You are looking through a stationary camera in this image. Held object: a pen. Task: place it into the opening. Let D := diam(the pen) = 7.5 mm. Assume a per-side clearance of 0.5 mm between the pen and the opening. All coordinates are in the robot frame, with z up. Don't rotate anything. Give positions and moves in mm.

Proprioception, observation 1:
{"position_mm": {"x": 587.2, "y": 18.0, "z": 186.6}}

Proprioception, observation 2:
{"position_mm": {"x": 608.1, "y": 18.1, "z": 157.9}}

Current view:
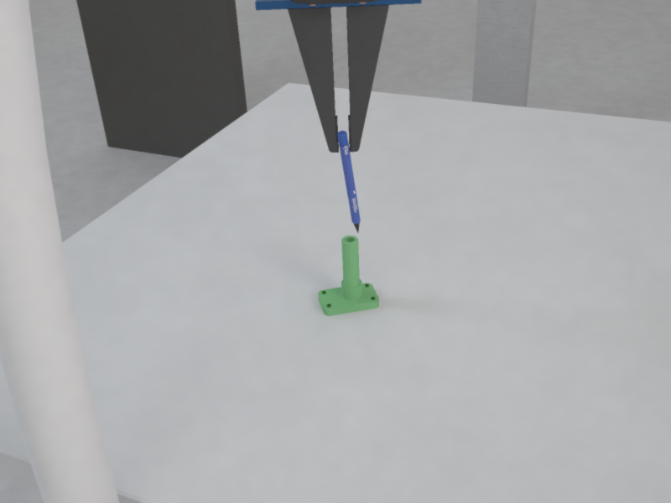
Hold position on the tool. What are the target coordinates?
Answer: {"x": 608.1, "y": 18.1, "z": 157.9}
